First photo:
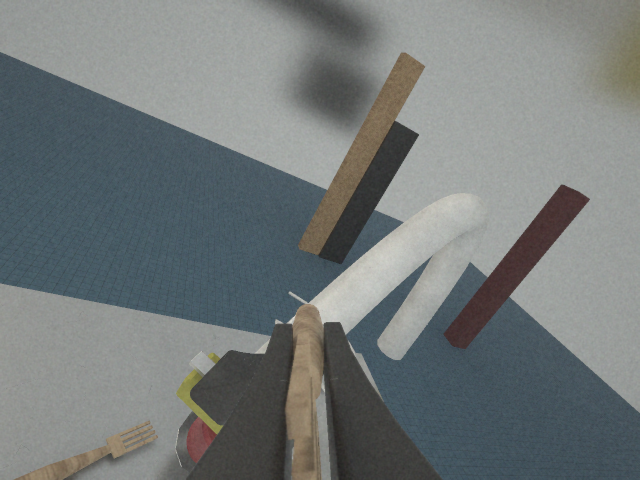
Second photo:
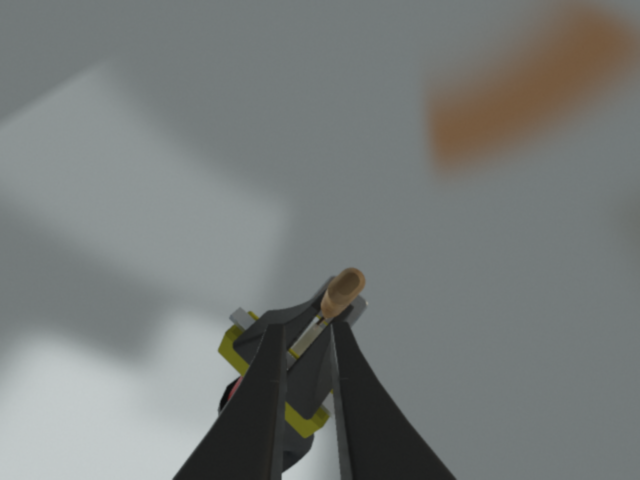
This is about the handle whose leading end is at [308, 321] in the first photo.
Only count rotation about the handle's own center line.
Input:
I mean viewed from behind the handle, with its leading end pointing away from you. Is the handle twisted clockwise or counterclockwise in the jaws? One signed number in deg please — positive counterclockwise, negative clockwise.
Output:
5
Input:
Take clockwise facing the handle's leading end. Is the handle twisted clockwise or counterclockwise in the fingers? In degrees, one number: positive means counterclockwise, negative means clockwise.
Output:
-5
